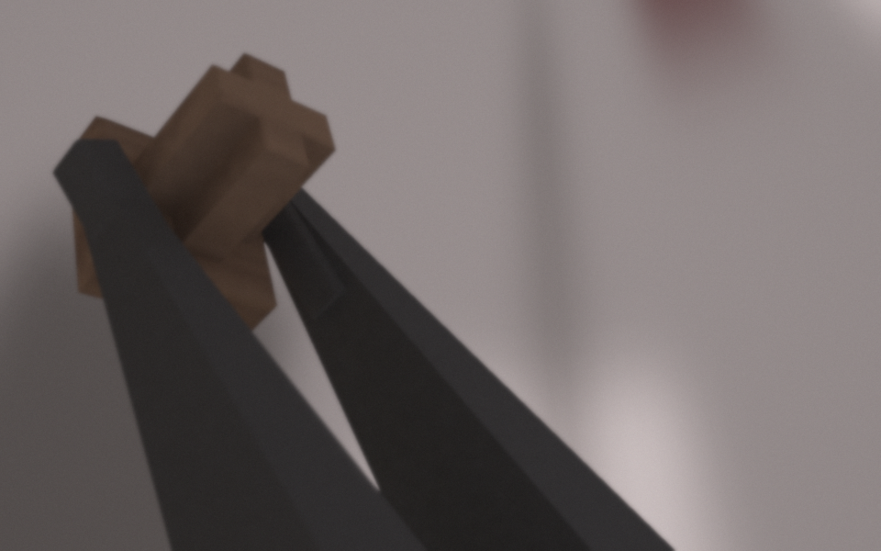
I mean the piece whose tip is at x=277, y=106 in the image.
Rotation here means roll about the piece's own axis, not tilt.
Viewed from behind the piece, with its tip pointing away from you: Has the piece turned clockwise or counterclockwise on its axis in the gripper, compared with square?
counterclockwise
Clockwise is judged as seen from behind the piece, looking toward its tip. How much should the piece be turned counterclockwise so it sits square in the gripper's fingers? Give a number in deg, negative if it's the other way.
-25
